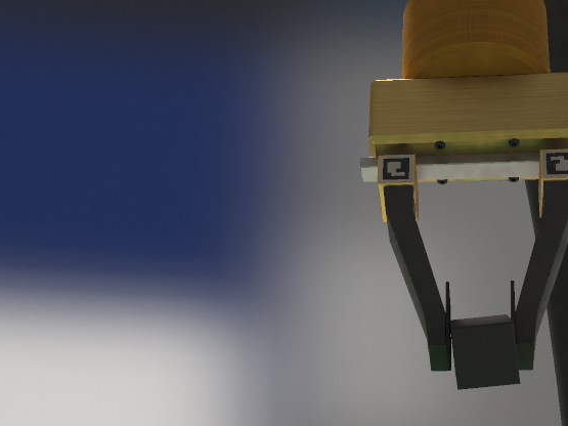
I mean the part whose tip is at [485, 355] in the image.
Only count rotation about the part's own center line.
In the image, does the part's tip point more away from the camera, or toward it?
Toward
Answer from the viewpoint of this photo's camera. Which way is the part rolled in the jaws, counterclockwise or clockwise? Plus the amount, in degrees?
5° counterclockwise
